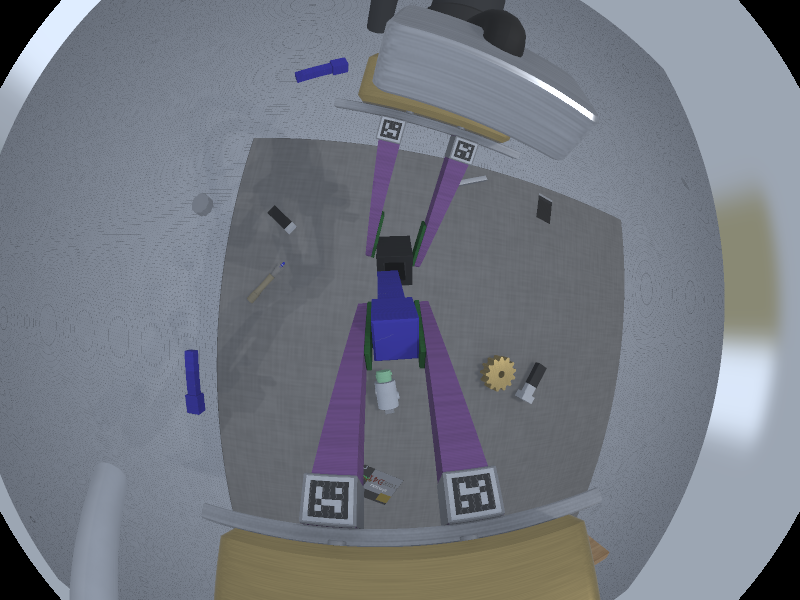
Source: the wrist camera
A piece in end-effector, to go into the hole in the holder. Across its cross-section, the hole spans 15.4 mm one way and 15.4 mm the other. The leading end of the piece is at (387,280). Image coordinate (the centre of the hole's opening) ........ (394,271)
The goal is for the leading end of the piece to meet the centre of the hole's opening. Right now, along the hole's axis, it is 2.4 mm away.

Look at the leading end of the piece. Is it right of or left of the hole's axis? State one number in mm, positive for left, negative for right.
+5.2
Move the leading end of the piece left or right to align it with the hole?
Right
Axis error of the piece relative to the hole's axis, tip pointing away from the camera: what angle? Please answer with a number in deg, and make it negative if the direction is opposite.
+18
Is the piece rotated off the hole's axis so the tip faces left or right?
Left
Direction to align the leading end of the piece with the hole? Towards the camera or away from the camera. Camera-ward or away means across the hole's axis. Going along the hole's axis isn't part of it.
Towards
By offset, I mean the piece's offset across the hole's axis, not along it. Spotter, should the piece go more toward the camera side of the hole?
Yes
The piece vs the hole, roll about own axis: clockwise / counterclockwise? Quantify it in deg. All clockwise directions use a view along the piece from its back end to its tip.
0 degrees
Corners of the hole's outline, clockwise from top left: (383,262), (405,262), (405,280), (384,280)
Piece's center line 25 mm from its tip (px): (389,292)
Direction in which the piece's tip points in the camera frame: [-0.08, -0.37, 0.93]
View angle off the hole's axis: 34 degrees
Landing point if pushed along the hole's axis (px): (387,278)
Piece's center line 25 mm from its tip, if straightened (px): (388,302)
